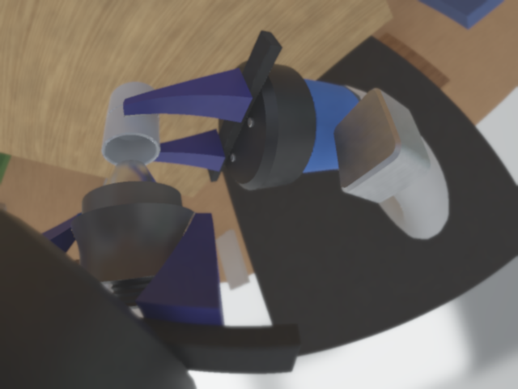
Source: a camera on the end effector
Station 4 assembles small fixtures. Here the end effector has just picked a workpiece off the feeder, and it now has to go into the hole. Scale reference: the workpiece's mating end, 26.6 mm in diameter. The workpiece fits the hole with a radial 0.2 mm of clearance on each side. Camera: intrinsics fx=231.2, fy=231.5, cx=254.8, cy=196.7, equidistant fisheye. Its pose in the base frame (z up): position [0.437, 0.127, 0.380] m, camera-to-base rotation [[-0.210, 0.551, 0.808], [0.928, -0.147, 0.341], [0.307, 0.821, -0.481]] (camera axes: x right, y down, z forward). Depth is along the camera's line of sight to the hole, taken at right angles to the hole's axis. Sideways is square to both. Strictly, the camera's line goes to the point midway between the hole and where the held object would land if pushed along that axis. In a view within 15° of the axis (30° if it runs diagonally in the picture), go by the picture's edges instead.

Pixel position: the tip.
(130, 167)
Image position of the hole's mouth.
(130, 152)
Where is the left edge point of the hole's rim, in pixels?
(105, 152)
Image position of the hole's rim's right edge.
(156, 152)
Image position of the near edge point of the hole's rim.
(131, 135)
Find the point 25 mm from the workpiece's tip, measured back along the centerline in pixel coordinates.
(132, 217)
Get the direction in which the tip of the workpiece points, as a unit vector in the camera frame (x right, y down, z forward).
[-0.23, -0.93, 0.27]
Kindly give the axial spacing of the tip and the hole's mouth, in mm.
9
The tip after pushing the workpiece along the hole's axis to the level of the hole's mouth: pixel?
(130, 152)
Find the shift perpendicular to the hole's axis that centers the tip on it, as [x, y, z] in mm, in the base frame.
[0.0, 0.0, 0.0]
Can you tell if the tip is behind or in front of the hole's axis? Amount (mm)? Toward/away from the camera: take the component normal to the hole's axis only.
0 mm
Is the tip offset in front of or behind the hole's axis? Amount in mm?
0 mm
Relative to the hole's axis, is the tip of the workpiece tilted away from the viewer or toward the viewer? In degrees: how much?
4° toward
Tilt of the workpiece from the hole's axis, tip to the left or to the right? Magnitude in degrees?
2° left
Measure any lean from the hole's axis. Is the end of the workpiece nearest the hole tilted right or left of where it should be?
left
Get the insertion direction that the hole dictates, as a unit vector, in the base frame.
[-0.18, 0.03, -0.98]
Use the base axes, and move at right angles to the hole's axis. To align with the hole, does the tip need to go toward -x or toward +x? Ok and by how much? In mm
0 mm
